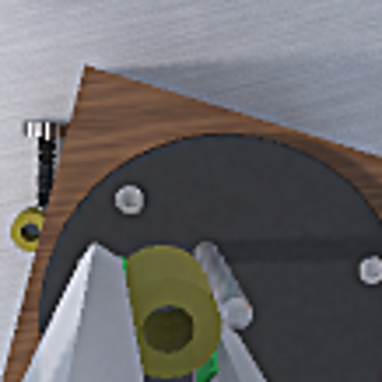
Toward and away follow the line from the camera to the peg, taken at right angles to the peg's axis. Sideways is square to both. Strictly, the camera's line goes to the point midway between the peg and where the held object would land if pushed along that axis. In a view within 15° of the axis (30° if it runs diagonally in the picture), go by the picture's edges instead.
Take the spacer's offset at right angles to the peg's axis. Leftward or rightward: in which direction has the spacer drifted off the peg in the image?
Leftward
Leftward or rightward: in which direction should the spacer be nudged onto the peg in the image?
Rightward
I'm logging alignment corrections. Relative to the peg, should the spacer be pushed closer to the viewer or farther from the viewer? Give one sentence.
It should be pushed farther from the viewer.
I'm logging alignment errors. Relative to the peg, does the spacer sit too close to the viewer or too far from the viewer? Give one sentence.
It sits too close to the viewer.
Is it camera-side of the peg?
Yes.
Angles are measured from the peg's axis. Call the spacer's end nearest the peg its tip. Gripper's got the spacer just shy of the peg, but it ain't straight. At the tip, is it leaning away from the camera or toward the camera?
Toward
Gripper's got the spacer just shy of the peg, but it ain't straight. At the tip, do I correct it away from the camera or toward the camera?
Away
